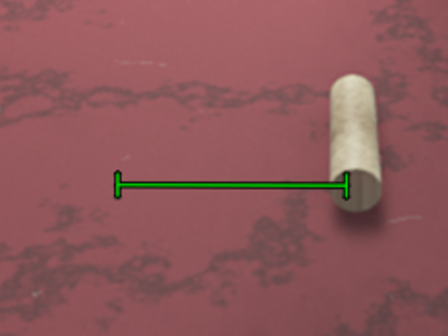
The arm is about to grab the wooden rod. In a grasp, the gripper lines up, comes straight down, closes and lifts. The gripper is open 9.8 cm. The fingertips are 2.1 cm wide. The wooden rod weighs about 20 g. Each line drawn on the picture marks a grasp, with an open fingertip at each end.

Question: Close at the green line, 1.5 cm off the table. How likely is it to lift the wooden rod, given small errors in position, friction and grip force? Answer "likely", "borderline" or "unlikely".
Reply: unlikely
